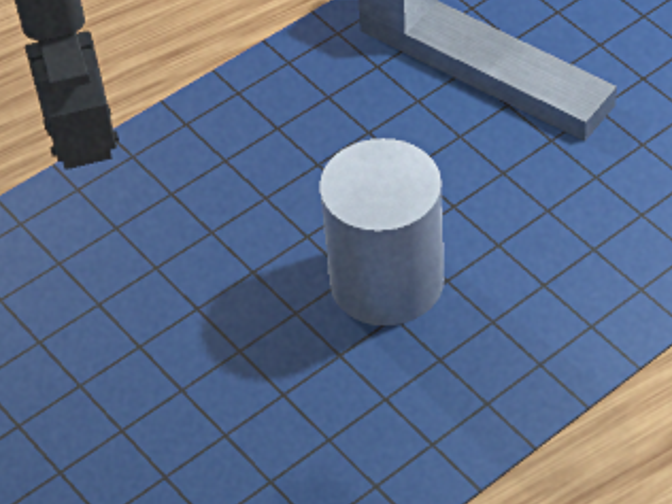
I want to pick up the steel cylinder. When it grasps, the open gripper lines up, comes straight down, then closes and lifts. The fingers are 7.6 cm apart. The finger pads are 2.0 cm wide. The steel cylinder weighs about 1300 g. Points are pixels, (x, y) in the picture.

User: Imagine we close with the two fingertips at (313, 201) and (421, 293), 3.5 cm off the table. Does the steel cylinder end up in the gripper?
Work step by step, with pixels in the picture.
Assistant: Way in: clear.
The fingers overlap it by 3.7 cm from their tips.
Width at the pads: 5.4 cm
Once gripped, the pads press on it head-on.
Weight: about 1300 g
Center of mass: (383, 233), 1.1 cm horizontally from the middle of where it's gripped
The pads can hold that.
Answer: Yes
